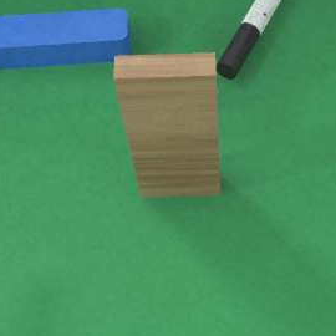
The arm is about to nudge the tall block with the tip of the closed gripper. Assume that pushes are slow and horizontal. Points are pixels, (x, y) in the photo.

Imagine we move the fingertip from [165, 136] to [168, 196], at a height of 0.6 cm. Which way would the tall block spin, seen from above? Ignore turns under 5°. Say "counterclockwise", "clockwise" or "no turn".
counterclockwise
